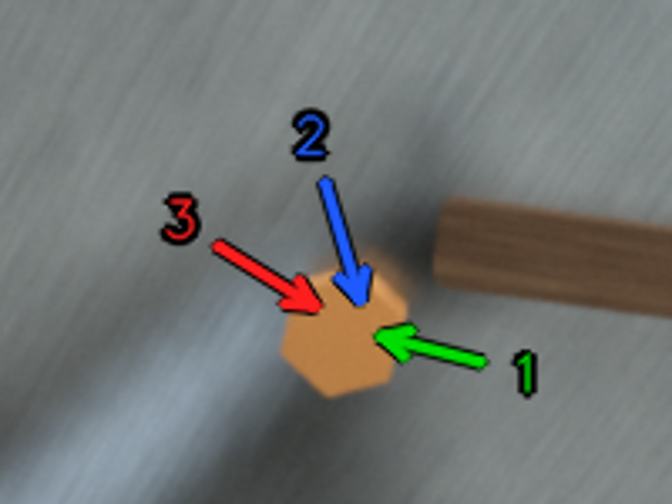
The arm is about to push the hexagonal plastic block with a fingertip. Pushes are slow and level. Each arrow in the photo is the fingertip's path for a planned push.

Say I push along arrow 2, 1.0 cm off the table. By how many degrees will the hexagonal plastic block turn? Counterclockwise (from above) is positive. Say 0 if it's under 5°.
-17

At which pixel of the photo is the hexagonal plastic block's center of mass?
[346, 328]

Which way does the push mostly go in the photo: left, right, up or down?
down

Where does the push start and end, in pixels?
From [325, 182] to [359, 299]
